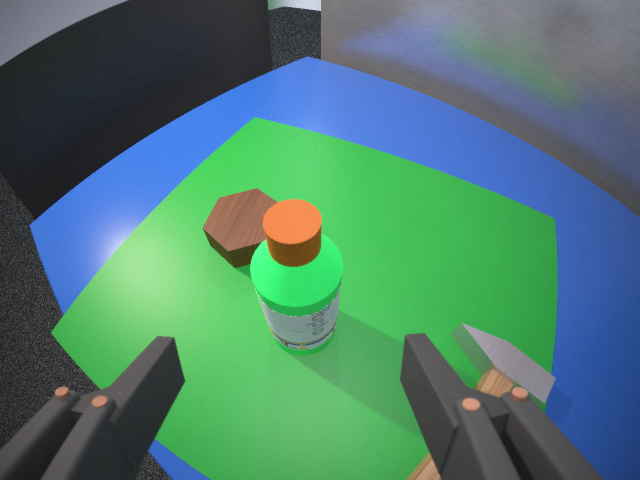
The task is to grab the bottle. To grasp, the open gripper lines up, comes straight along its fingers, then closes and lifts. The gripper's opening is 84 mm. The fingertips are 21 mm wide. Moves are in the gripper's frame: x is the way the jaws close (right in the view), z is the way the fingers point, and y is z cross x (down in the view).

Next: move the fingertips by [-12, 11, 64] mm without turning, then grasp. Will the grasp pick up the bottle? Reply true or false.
false
